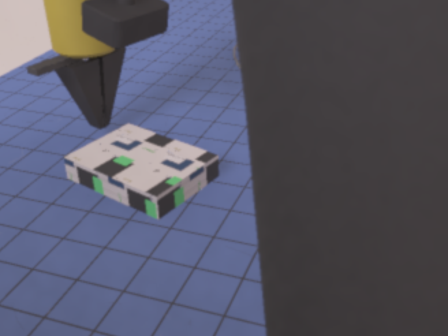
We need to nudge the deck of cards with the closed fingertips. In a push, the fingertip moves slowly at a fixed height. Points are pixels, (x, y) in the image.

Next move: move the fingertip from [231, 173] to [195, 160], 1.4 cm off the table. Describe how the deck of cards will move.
It slides, and turns counterclockwise by about 10° (seen from above).
